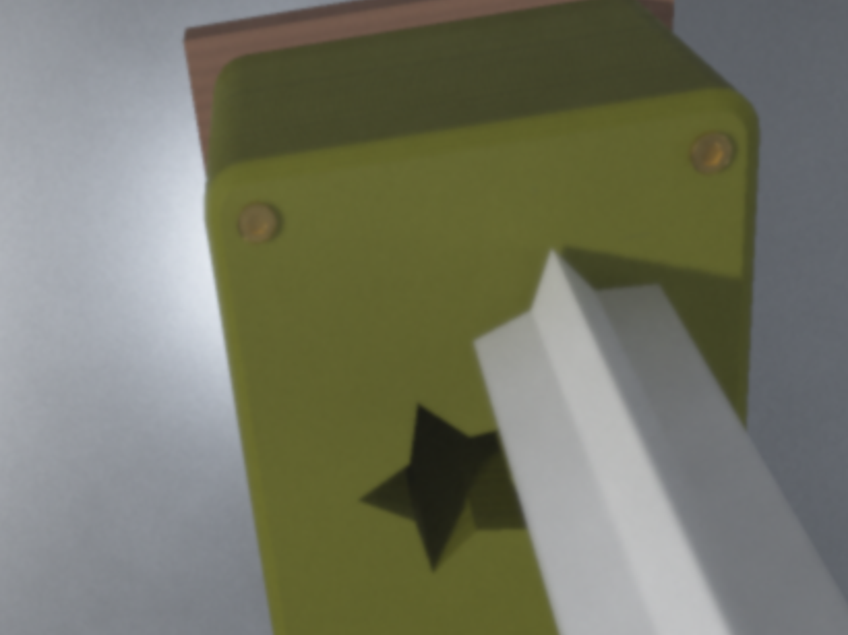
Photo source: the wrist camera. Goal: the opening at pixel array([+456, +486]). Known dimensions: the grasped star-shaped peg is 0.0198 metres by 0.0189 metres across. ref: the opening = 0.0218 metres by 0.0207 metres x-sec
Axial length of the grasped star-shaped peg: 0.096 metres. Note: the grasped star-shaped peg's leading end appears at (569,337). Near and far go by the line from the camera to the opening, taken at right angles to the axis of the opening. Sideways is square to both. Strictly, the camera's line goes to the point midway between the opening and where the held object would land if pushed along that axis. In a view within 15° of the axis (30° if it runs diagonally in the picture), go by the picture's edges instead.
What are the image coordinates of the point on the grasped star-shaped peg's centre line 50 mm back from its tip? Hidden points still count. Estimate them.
(669,572)
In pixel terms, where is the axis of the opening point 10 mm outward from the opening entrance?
(465,527)
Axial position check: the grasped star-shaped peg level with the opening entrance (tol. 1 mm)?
Yes
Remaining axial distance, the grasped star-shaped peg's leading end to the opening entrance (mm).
0 mm
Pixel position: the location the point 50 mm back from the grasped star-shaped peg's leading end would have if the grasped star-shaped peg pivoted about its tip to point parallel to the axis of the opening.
(671,558)
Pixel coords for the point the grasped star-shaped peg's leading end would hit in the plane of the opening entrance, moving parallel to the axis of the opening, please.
(568,335)
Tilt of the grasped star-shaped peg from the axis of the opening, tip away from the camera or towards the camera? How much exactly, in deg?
Towards, 1.4 degrees
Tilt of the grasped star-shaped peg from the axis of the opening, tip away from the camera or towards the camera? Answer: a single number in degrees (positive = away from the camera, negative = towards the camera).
-1.4
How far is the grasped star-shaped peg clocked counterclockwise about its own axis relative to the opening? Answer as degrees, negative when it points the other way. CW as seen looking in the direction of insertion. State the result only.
-8.5
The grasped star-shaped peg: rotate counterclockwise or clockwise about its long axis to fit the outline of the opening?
Counterclockwise
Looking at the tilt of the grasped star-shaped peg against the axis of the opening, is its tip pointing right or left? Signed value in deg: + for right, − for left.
0.5
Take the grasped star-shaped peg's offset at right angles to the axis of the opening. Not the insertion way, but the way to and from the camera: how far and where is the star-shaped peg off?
12 mm too close to the camera
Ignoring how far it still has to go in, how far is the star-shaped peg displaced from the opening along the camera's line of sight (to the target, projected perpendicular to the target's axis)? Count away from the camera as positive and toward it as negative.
-12 mm
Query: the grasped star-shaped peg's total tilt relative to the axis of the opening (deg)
1.5 degrees
